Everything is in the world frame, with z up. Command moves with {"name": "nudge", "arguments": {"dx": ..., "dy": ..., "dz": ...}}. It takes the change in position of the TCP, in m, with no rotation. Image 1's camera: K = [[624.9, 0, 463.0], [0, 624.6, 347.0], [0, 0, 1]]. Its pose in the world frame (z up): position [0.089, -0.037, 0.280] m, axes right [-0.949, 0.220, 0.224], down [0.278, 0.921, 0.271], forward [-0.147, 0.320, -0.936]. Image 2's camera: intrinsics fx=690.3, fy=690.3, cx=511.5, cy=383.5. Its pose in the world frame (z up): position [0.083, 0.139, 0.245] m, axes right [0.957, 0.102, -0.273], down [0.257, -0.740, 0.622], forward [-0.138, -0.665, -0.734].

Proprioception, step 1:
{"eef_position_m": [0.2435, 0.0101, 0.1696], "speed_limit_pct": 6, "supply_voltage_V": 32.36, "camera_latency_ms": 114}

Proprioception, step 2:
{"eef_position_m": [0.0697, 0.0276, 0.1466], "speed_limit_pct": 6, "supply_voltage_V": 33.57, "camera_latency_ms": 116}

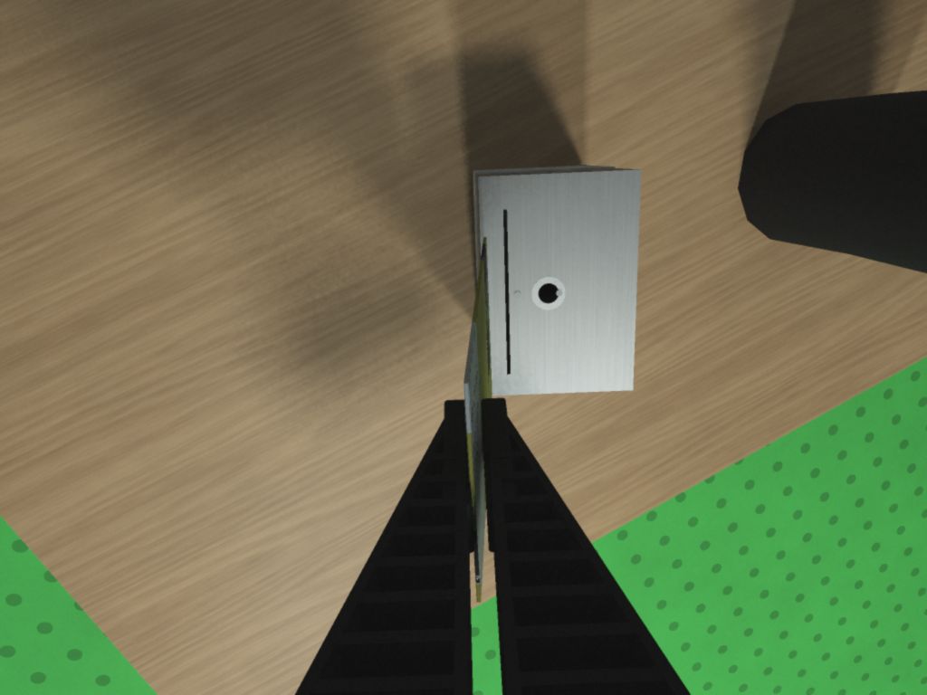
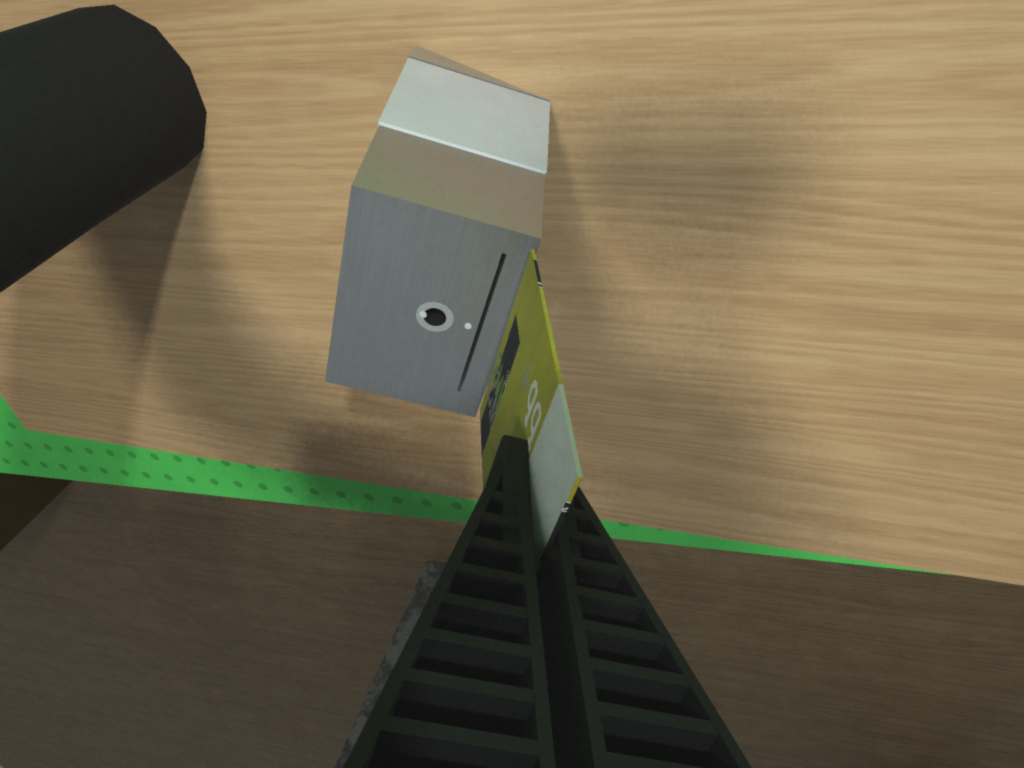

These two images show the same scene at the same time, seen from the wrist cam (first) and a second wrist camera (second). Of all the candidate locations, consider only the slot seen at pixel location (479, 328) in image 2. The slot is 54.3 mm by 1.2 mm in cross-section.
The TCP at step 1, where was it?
[0.2435, 0.0101, 0.1696]
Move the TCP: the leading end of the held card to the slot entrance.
{"name": "nudge", "arguments": {"dx": -0.0091, "dy": -0.0046, "dz": -0.0057}}
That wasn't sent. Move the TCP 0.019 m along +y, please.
{"name": "nudge", "arguments": {"dx": 0.0000, "dy": 0.0190, "dz": 0.0000}}
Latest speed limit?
6%
